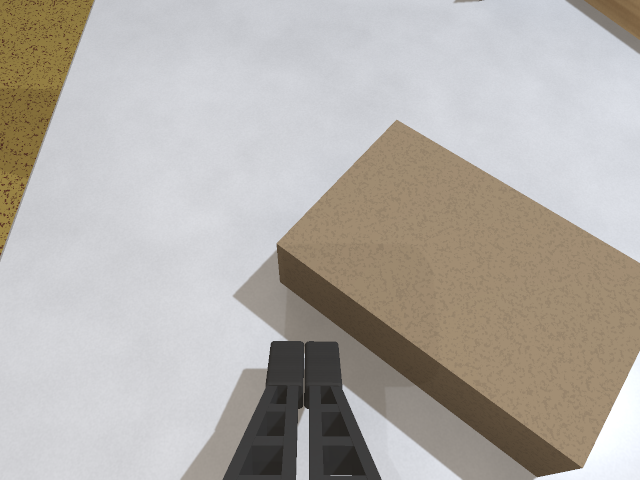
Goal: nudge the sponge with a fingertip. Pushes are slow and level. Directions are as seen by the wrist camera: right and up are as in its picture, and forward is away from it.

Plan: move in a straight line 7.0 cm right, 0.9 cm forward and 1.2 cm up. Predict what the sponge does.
It slides, and turns counterclockwise by about 35° (seen from above).

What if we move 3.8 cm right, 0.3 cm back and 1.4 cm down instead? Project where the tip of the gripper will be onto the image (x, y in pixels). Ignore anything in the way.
[436, 401]

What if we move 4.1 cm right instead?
[444, 352]
